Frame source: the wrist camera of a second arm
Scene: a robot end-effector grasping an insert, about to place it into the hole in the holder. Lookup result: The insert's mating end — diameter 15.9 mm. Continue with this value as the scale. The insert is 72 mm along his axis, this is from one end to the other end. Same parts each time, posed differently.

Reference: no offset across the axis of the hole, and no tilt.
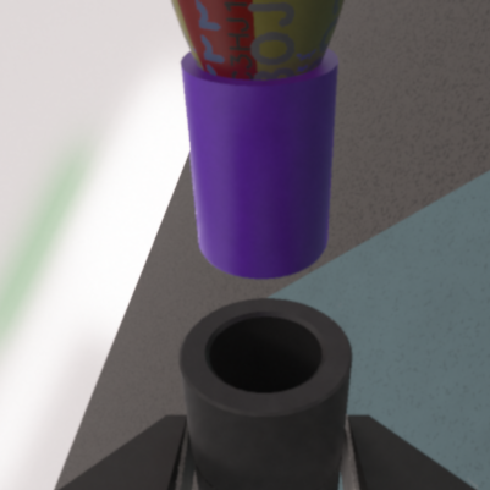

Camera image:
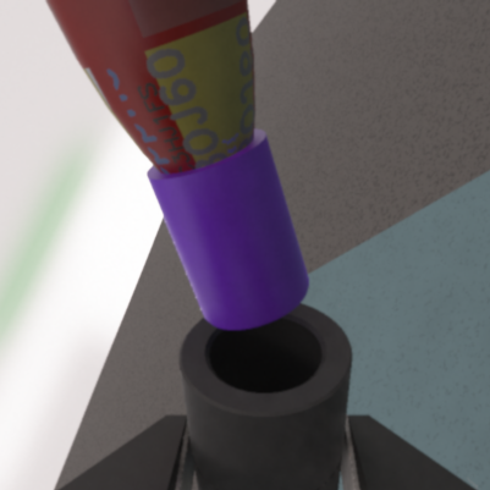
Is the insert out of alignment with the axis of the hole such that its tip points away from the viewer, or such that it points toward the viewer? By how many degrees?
9 degrees toward
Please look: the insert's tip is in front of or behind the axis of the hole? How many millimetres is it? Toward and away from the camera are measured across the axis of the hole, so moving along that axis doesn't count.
4.7 mm behind
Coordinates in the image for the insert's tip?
x=257, y=299
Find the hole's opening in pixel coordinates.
x=265, y=349
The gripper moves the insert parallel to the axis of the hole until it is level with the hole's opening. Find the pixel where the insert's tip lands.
x=258, y=328

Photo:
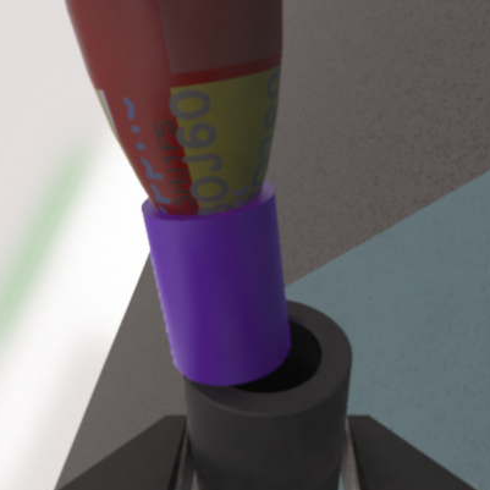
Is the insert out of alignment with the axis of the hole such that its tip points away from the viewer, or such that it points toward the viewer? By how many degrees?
11 degrees toward
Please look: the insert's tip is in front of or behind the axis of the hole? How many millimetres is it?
3.5 mm in front
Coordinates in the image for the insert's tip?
x=232, y=352
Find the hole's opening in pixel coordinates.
x=265, y=349
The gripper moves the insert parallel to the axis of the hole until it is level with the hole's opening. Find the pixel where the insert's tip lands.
x=233, y=367

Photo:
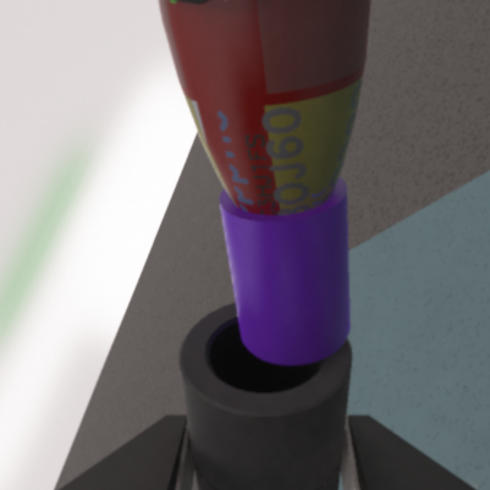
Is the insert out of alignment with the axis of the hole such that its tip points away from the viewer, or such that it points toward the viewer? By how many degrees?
3 degrees toward
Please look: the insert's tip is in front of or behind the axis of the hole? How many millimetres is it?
2.8 mm behind
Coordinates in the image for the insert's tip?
x=295, y=331
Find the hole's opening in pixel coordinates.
x=265, y=349
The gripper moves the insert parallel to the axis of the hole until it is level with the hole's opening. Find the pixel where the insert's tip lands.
x=295, y=336

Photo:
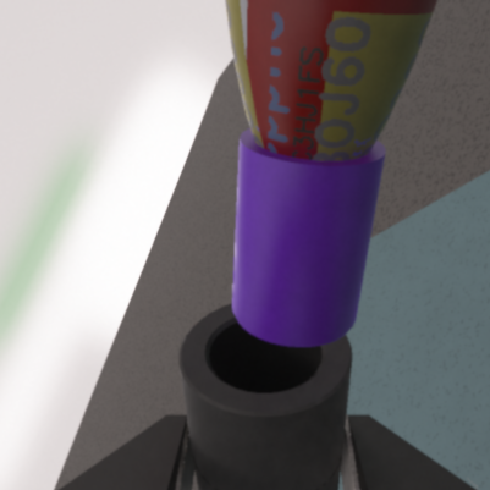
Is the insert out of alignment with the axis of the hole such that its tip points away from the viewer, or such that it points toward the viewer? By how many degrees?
8 degrees toward
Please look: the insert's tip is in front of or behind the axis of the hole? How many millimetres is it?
3.7 mm in front
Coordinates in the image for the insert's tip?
x=293, y=313
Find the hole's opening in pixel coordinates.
x=265, y=349
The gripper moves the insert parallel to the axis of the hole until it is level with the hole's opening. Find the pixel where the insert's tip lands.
x=292, y=367

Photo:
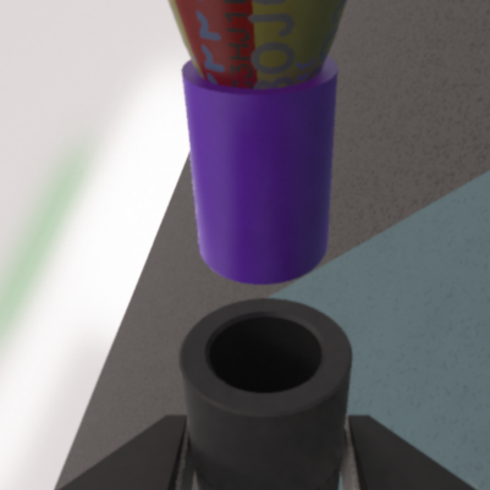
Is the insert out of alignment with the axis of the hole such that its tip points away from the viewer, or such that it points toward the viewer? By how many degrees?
0 degrees
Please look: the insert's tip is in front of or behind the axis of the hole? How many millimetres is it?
0.0 mm
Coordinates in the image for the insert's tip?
x=263, y=249
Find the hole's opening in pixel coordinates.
x=265, y=349
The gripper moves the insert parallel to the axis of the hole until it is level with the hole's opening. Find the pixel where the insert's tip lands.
x=265, y=349

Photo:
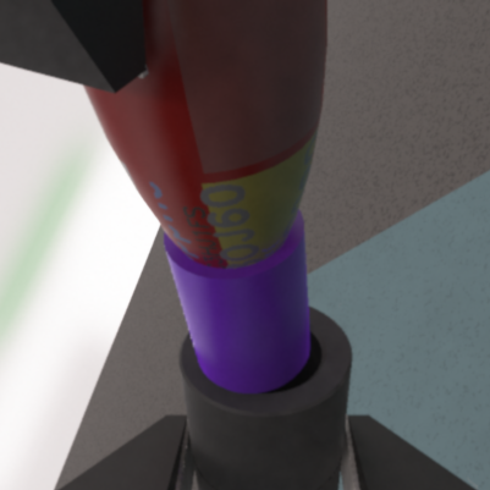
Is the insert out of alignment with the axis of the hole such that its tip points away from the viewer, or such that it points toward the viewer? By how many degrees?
9 degrees away
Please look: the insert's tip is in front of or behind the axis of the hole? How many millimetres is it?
1.5 mm in front
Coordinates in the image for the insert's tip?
x=254, y=348
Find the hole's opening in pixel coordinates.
x=265, y=349
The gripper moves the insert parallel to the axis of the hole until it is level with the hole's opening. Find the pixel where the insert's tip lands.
x=254, y=356

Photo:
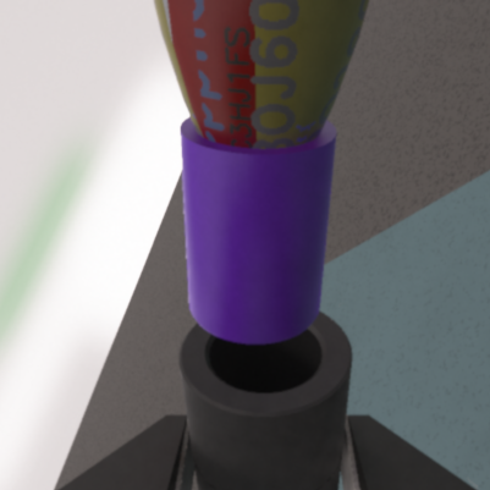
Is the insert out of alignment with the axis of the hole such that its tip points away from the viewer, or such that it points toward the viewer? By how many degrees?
5 degrees toward
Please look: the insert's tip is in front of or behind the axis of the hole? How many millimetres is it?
6.0 mm in front
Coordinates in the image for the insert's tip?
x=254, y=307
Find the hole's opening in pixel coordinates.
x=265, y=349
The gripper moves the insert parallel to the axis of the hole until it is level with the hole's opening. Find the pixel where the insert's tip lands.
x=257, y=379
